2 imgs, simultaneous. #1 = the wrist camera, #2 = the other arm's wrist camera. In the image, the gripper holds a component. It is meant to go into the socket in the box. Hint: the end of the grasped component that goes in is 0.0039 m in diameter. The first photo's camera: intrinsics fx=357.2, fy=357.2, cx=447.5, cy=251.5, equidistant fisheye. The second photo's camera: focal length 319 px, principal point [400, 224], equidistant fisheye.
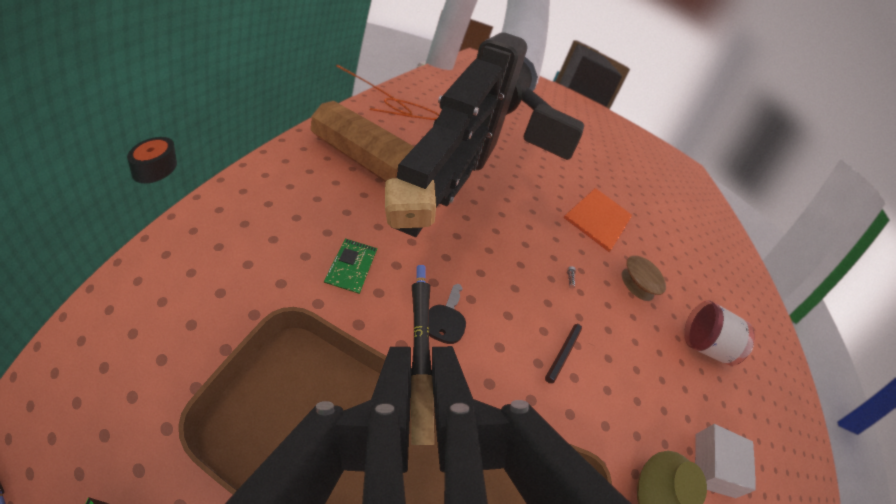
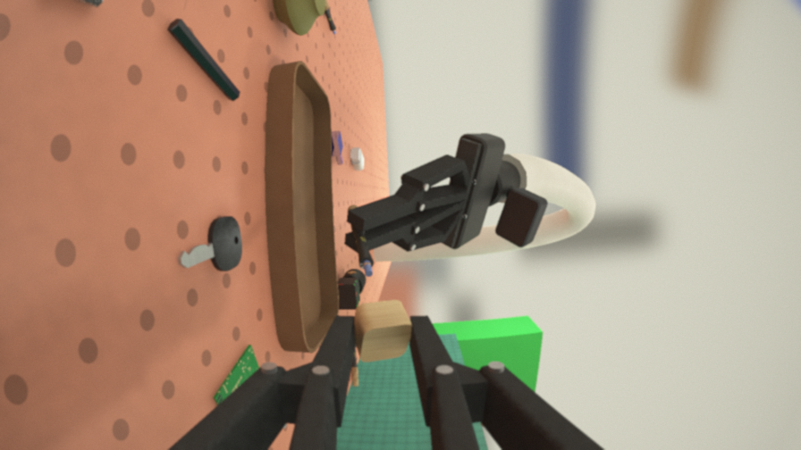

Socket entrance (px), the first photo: [410, 215]
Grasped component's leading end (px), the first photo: [421, 266]
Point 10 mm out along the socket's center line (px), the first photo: [411, 235]
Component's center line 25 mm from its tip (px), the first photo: [421, 322]
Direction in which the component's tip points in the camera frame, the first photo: [-0.04, -0.86, 0.51]
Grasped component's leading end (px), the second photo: [369, 274]
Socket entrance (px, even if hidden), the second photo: [382, 315]
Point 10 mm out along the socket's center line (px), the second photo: [376, 300]
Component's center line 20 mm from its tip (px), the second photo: [363, 252]
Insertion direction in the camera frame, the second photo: [0.33, 0.53, -0.78]
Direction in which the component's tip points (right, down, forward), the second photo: [0.23, 0.48, -0.85]
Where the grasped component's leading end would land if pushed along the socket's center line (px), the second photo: [383, 310]
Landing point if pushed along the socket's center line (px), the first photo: [418, 215]
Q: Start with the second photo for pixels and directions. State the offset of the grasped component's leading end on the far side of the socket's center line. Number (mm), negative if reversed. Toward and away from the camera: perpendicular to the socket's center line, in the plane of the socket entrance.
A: -3
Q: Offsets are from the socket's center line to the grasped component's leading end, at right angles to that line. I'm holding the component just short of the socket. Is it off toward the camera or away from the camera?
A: It's off toward the camera.
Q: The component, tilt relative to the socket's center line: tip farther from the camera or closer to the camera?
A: Closer
